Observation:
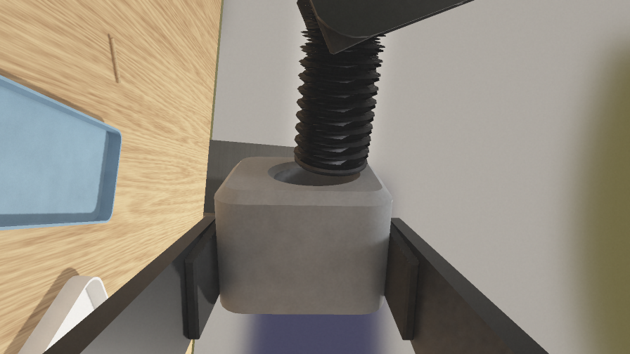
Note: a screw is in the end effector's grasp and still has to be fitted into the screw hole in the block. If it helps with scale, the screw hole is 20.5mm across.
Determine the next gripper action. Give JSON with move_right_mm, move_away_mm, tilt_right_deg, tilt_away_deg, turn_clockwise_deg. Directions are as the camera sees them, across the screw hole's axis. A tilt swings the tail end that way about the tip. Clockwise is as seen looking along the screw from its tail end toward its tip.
{"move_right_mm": -4.1, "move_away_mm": -3.9, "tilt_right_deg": -3, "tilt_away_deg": 9, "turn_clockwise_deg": 0}
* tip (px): (330, 161)
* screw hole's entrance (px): (314, 171)
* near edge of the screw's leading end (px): (330, 176)
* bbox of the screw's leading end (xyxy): [296, 149, 364, 176]
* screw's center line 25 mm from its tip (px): (340, 64)
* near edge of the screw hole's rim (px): (312, 183)
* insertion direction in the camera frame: [-0.02, 0.96, 0.28]
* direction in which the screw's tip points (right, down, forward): [-0.08, 0.90, 0.43]
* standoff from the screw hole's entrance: 2 mm
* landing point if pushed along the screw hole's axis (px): (329, 168)
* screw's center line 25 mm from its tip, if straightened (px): (333, 62)
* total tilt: 9 degrees
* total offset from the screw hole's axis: 6 mm
